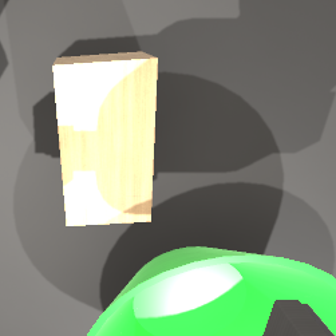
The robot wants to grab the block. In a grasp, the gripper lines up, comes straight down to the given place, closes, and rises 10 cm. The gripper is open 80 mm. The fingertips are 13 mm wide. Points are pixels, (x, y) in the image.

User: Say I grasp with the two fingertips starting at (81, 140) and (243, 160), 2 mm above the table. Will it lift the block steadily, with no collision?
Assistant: No
